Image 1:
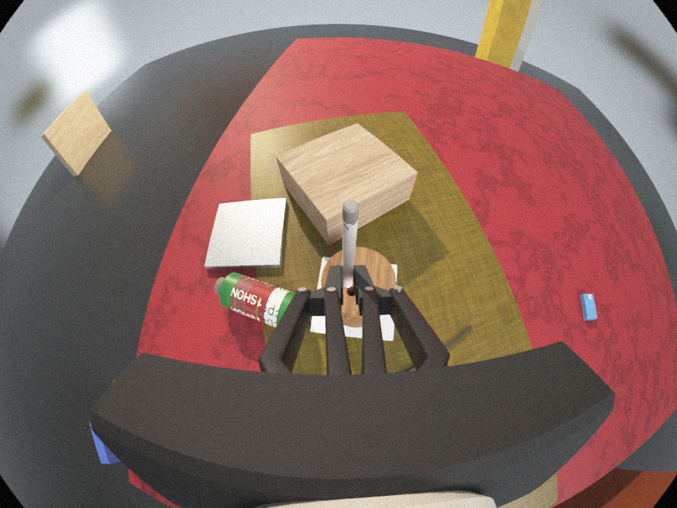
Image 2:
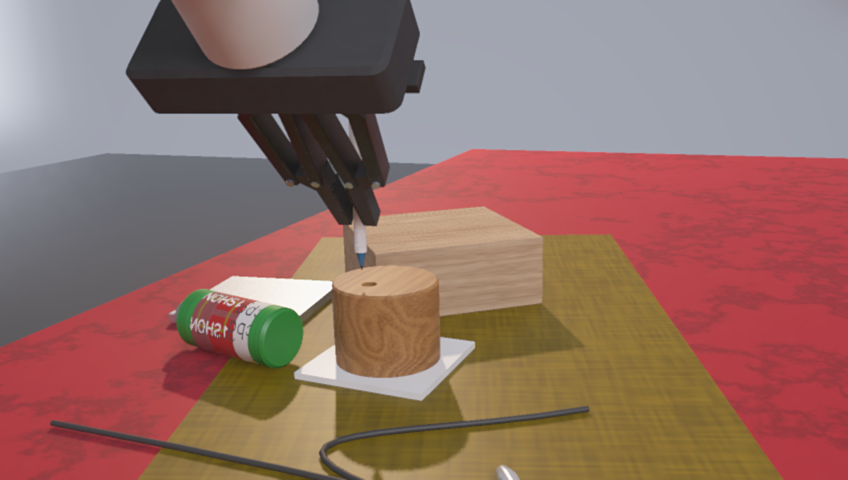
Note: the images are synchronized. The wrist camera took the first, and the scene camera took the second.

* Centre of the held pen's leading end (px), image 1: (347, 288)
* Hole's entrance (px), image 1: (351, 291)
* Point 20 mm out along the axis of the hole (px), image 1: (352, 282)
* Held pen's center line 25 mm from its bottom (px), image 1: (347, 276)
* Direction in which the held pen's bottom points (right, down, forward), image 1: [0.02, 0.45, 0.89]
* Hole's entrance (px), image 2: (369, 284)
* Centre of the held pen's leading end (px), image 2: (361, 269)
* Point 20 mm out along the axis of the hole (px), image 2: (367, 251)
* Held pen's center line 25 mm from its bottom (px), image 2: (359, 228)
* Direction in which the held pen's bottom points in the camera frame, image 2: [0.03, 0.97, 0.24]
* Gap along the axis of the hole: 9 mm
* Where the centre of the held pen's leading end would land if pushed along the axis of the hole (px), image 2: (362, 284)
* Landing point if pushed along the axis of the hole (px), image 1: (346, 291)
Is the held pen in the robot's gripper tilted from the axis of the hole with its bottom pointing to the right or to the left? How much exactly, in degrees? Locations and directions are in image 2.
0 deg
